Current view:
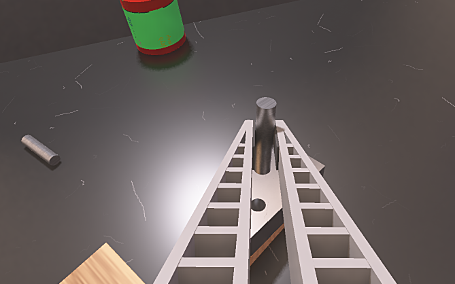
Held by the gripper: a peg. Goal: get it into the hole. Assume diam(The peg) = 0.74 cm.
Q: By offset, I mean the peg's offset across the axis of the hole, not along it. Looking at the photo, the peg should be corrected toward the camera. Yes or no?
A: No
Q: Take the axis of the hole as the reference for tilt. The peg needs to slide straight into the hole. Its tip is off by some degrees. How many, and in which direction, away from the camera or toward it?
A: 2 degrees, toward the camera.
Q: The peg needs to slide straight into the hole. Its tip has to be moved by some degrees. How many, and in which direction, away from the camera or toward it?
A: 2 degrees, away from the camera.
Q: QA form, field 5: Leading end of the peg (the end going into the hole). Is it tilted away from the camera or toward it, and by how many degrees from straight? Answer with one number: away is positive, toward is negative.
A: -2°
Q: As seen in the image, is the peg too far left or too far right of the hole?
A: Too far right
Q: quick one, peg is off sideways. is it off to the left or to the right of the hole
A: to the right
